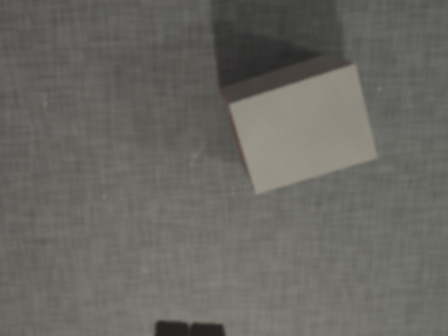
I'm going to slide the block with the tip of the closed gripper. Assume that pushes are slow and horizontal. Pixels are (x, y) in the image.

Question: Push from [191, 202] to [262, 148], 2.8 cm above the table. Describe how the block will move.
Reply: It slides along with almost no turn.
